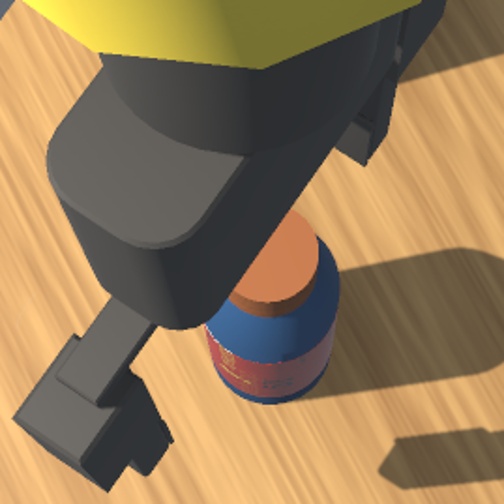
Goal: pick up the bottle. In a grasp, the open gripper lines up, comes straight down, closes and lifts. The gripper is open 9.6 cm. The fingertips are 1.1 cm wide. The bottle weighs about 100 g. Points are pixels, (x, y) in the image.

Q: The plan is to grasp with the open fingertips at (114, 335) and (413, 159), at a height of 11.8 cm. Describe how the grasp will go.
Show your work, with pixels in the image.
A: Way in: clear.
The fingers overlap it by 0.3 cm from their tips.
Width at the pads: 2.7 cm
Once gripped, the pads press on it head-on.
Weight: about 100 g
Center of mass: (269, 309), 0.3 cm horizontally from the middle of where it's gripped
The pads can hold that.
Answer: It's held firmly, and lifts cleanly.
